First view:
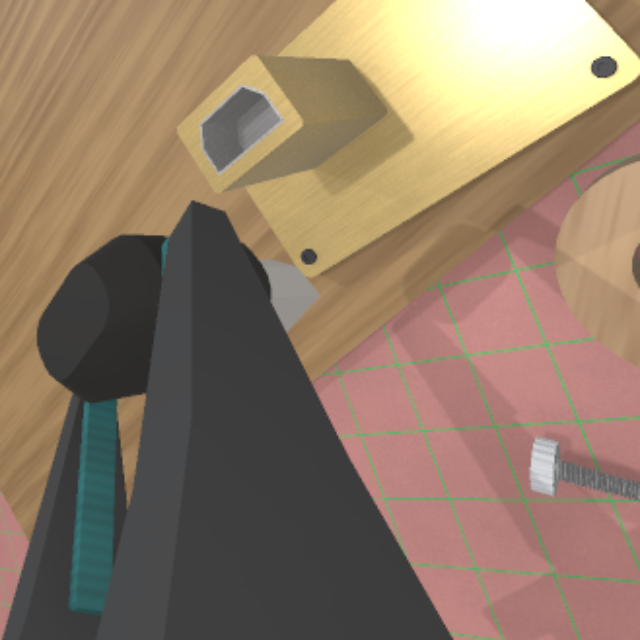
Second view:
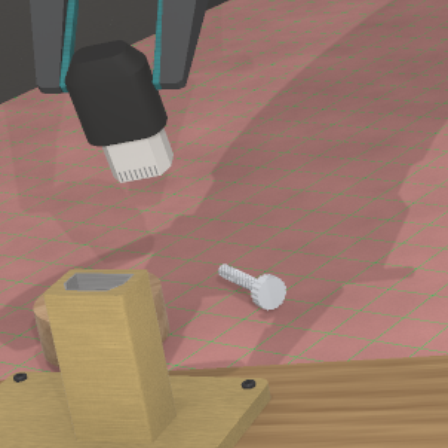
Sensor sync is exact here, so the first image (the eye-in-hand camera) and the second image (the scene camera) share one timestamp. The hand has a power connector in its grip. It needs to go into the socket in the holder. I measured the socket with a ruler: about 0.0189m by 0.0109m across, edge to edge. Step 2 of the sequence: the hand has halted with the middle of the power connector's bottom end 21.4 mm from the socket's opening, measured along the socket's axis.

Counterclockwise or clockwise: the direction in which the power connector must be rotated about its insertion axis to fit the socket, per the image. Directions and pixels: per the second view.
clockwise
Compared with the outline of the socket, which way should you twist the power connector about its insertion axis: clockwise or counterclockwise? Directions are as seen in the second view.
Twist it clockwise.
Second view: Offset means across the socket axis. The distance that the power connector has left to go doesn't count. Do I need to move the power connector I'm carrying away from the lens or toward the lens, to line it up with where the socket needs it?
I need to move it toward the lens.
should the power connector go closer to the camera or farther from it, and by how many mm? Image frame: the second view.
closer to the camera, 29.2 mm
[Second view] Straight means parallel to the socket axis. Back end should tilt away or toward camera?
away
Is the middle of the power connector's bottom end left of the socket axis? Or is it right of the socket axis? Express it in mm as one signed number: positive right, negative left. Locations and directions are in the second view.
20.5
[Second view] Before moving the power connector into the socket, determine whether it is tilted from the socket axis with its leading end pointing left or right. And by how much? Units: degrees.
right, 8 degrees
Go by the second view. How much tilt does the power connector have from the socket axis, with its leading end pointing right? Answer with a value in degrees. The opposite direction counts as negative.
8
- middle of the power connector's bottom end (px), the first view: x=269, y=307
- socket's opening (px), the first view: x=235, y=126
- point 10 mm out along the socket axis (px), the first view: x=208, y=129
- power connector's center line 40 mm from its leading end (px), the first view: x=86, y=320
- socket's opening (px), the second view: x=95, y=282
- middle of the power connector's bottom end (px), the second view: x=143, y=170
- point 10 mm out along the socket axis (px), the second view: x=88, y=250
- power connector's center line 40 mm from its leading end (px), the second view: x=101, y=59
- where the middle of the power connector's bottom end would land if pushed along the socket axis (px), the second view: x=155, y=234
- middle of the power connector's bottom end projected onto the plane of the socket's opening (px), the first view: x=321, y=277
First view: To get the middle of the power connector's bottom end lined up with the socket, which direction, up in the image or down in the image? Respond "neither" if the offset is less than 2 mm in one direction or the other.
up
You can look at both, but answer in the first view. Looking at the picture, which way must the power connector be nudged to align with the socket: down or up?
Up
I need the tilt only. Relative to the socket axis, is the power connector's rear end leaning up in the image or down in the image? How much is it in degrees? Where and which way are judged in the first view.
up, 14 degrees
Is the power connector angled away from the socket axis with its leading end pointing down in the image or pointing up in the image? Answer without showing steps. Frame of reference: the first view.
down
